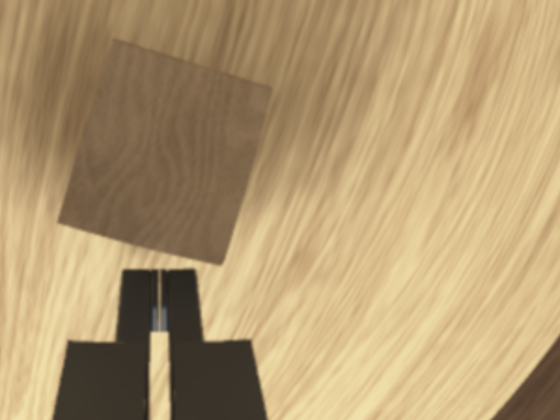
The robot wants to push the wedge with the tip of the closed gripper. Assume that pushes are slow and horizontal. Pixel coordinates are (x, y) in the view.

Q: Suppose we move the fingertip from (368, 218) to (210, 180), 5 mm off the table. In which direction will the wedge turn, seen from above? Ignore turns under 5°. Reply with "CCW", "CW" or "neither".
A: neither
